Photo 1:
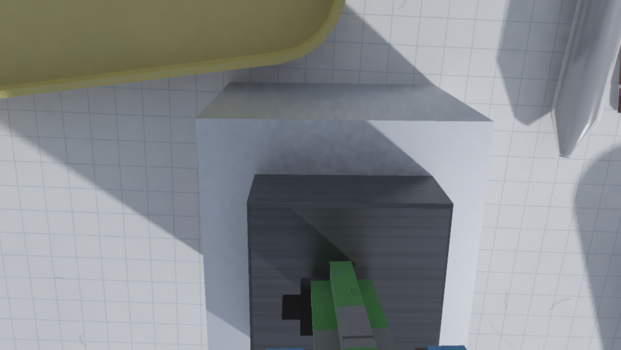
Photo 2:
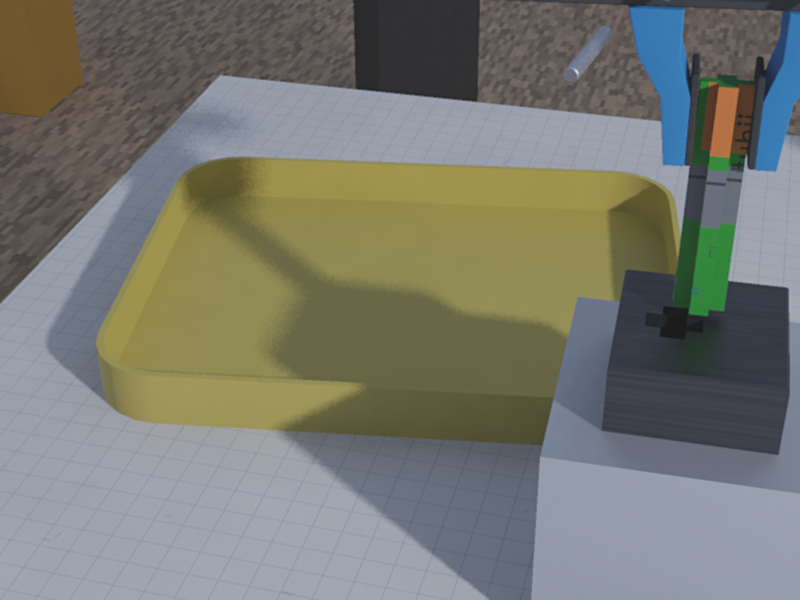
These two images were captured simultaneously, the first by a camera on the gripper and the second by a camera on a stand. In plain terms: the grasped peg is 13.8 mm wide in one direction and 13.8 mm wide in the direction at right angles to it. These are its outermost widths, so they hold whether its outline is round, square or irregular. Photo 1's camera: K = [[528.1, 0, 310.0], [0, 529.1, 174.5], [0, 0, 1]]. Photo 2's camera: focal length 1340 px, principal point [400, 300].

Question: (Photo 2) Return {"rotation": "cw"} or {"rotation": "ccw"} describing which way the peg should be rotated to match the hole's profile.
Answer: {"rotation": "cw"}
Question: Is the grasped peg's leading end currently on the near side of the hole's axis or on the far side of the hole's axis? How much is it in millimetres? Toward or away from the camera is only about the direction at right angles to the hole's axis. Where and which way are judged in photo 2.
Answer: 6.3 mm to the far side
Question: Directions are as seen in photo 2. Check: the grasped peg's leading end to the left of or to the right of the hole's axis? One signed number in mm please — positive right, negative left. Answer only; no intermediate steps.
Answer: 5.8
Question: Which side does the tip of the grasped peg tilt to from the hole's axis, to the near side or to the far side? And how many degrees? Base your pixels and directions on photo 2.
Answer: 9° to the near side
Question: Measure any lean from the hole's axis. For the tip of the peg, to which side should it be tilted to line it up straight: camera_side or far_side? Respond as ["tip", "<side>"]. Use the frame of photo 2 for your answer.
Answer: ["tip", "far_side"]
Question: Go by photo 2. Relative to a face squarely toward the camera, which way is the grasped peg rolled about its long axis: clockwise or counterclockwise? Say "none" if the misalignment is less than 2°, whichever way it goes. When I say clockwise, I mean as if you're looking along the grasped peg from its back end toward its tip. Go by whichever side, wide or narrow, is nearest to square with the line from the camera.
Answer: counterclockwise
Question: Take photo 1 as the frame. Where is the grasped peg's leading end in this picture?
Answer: [341, 290]
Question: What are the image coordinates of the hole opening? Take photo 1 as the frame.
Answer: [314, 307]
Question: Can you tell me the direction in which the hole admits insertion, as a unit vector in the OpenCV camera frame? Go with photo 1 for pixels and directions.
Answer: [-0.01, -0.31, 0.95]
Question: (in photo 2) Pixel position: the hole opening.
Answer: [674, 322]
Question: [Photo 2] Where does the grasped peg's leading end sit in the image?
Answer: [698, 304]
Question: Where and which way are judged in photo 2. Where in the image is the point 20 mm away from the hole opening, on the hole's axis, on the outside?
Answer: [681, 260]
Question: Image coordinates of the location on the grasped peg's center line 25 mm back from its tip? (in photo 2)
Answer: [709, 220]
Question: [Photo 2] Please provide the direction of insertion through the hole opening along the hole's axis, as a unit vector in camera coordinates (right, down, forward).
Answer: [0.01, 0.84, 0.54]
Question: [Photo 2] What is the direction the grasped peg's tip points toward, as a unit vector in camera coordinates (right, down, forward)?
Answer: [-0.03, 0.91, 0.41]
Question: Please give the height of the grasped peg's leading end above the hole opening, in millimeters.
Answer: 2.7
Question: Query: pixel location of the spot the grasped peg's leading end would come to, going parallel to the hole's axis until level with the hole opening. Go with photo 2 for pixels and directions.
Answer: [697, 313]
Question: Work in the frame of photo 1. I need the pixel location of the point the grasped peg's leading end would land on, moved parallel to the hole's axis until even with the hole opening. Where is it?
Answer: [340, 284]
